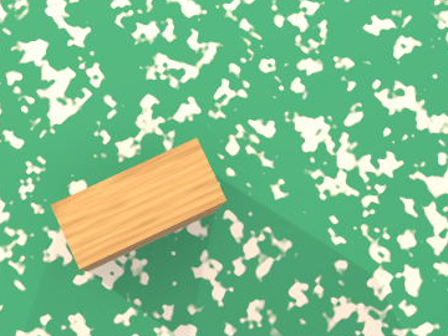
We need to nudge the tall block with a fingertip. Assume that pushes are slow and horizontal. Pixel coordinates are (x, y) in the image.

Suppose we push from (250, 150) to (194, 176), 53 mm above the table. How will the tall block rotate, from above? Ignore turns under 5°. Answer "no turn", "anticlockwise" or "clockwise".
no turn
